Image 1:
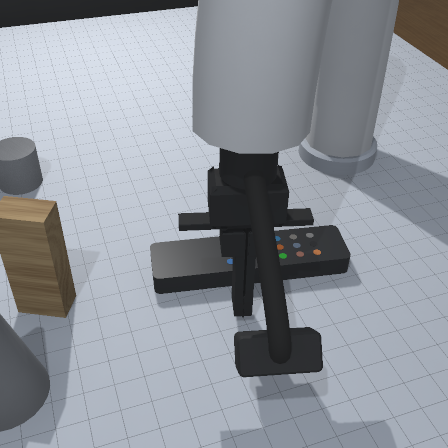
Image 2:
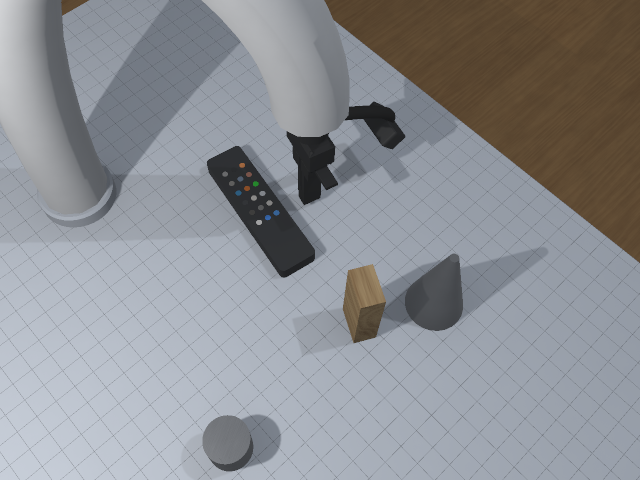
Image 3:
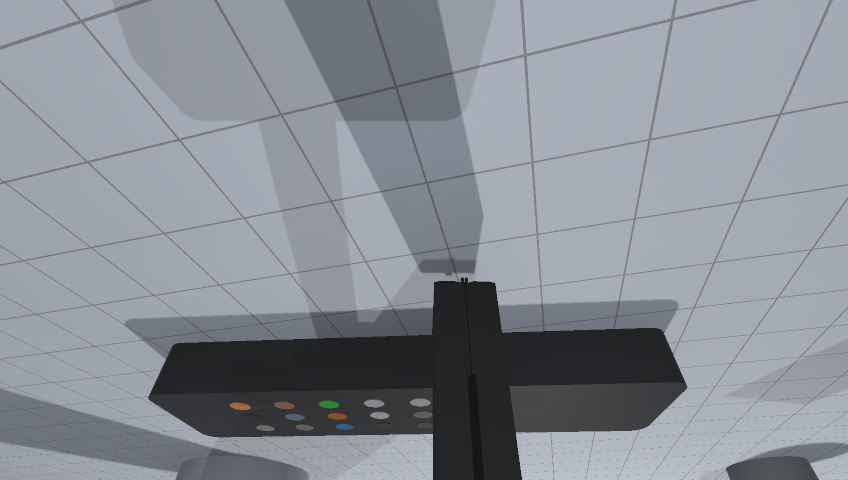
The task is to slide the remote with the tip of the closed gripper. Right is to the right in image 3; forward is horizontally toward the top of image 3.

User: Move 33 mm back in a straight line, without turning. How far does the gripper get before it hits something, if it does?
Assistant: About 24 mm
